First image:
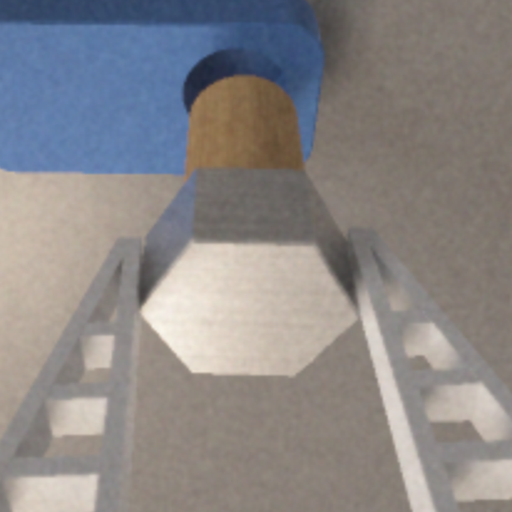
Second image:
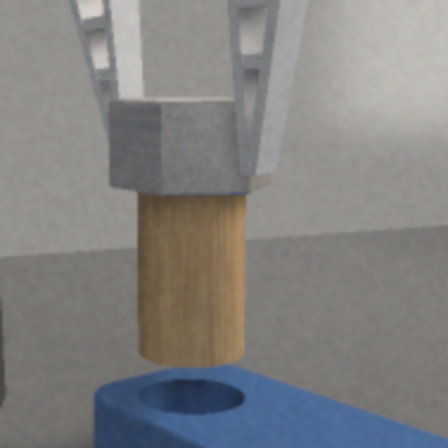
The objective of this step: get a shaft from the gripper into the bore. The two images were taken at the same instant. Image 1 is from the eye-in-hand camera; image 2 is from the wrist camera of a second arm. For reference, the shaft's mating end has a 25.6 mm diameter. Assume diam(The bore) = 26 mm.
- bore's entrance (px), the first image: (235, 95)
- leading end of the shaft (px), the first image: (243, 123)
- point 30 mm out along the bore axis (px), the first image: (238, 171)
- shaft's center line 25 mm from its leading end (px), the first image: (244, 188)
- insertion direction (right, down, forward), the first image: [0.02, -0.65, 0.76]
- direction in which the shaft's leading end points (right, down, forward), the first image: [0.04, -0.62, 0.78]
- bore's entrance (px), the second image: (191, 395)
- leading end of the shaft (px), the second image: (191, 350)
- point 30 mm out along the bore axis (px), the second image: (193, 273)
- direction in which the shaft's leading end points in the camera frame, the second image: [0.00, 0.98, 0.18]
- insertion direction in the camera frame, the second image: [-0.01, 0.99, 0.14]
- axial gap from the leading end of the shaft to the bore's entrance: 10.7 mm
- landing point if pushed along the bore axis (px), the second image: (190, 393)
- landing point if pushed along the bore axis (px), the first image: (241, 98)
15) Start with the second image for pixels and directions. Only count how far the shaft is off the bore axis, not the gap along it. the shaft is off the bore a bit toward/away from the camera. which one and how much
away, 1.9 mm
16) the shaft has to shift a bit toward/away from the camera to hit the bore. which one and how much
toward, 1.9 mm
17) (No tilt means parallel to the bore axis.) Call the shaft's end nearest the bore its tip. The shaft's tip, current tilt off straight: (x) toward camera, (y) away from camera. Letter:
y
